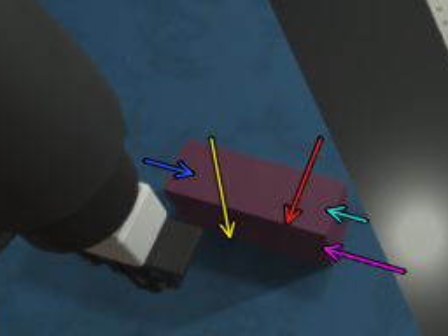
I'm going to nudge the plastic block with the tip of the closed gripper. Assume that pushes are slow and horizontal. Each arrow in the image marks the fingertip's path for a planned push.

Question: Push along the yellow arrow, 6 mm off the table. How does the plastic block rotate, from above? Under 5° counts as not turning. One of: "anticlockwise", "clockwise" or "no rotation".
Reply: anticlockwise

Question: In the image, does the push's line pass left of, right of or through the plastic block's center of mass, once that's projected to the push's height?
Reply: Left of it

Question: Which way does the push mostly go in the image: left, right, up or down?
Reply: down

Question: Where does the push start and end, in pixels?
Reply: From (211, 138) to (229, 236)
